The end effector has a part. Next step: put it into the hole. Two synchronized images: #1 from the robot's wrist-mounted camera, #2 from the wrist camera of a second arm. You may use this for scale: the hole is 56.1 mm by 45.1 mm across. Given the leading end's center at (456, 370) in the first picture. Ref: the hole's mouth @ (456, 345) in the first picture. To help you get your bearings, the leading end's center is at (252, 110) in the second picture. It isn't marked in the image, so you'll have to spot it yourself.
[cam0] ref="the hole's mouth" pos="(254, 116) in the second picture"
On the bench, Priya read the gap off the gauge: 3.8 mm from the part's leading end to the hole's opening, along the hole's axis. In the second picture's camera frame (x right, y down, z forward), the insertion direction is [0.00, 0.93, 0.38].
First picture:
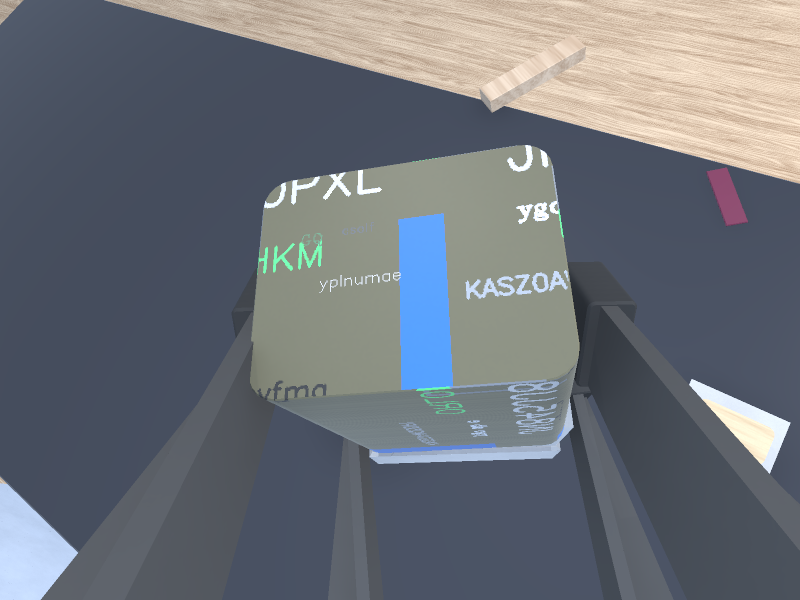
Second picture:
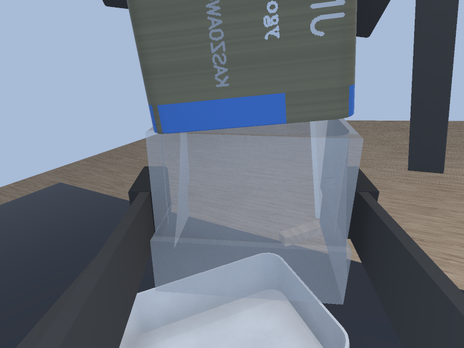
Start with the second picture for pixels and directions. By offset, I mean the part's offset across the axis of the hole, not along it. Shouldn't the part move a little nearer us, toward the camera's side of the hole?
No

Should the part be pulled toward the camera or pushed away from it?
pushed

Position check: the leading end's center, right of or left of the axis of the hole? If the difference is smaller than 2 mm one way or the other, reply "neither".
neither

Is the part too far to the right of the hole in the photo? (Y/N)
N

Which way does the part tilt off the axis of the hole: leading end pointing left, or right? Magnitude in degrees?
Right, 7°

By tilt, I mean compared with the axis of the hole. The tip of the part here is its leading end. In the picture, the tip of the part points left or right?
right
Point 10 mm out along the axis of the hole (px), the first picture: (455, 334)
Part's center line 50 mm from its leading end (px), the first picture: (421, 304)
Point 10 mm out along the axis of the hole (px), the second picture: (255, 86)
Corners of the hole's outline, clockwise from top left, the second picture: (153, 130), (188, 102), (326, 105), (354, 136)
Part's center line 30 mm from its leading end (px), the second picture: (243, 4)
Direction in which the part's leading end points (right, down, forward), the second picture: [0.11, 0.92, 0.37]
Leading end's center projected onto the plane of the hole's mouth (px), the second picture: (252, 121)
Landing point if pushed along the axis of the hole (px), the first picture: (456, 374)
